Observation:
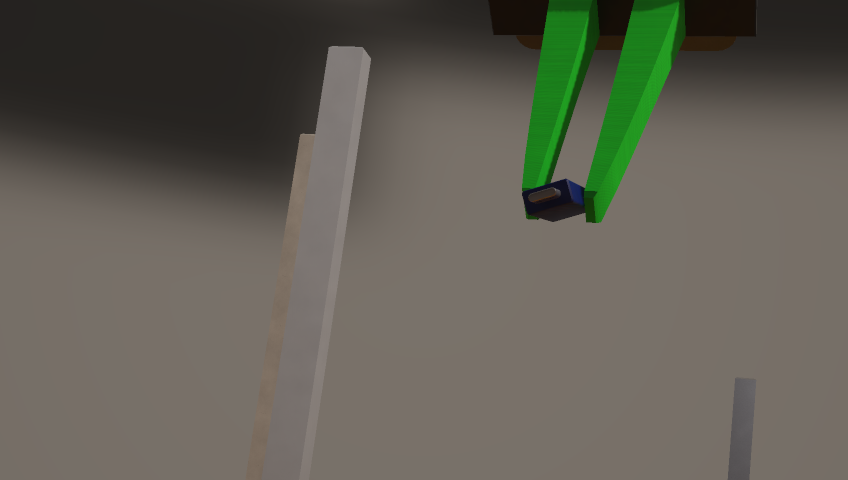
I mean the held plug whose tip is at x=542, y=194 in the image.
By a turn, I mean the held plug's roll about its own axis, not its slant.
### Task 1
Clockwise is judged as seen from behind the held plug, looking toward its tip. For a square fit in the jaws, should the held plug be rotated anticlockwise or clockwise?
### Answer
Anticlockwise
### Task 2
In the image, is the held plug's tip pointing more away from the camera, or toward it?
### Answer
Toward
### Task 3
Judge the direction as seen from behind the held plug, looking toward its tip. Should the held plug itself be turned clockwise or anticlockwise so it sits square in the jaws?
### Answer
Anticlockwise
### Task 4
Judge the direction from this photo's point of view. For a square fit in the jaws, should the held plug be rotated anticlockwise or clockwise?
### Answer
Clockwise
